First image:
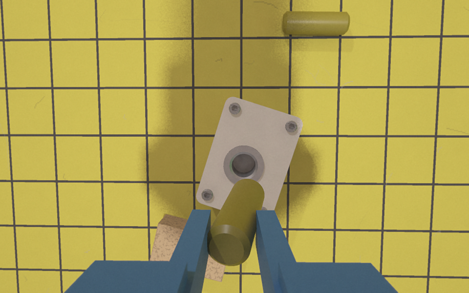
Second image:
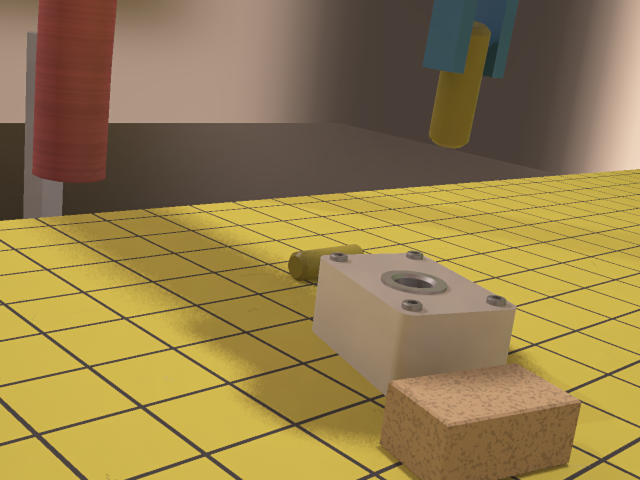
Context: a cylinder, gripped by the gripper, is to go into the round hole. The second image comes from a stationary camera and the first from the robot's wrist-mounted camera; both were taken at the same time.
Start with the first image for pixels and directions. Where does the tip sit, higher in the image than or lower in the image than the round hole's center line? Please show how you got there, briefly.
Tip at (248, 192), round hole at (243, 165)
Gap along the axis ≈ 43.9 mm
Pushed straight in, it lands at (247, 172)
Its miss has a component of 6.5 px toward the bottom of the picture
Scale that way ≈ 1.95 px/mm
Offset = 6.5 / 1.95 = 3.3 mm
=> lower
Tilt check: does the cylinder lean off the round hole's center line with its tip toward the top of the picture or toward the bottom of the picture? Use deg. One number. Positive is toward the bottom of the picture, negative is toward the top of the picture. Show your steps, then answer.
Tip at (248, 192)
30 mm back along its center line: (230, 238)
If it were straight, that would be at (250, 219)
The difference has a component of 19.9 px toward the bottom of the picture
At about 3.72 px/mm, that's 19.9 / 3.72 = 5.3 mm
Its rear end leans asin(5.3 / 30) = 10° that way, so its tip points toward the top of the picture
=> -10
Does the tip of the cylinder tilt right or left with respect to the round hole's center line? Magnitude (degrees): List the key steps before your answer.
Tip at (248, 192)
30 mm back along its center line: (230, 238)
If it were straight, that would be at (250, 219)
The difference has a component of 19.4 px left
At about 3.82 px/mm, that's 19.4 / 3.82 = 5.1 mm
Its rear end leans asin(5.1 / 30) = 10° that way, so its tip points right
=> right, 10°
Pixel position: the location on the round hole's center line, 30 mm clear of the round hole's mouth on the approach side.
(243, 176)
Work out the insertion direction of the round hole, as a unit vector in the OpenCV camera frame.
[0.03, -0.08, 1.00]
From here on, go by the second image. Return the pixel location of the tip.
(447, 142)
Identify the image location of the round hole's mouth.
(414, 280)
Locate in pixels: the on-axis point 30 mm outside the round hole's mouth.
(428, 186)
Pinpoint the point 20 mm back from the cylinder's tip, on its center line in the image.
(460, 77)
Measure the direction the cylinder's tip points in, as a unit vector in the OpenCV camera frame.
[-0.11, 0.87, 0.48]
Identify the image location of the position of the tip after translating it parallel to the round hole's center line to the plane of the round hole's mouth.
(426, 282)
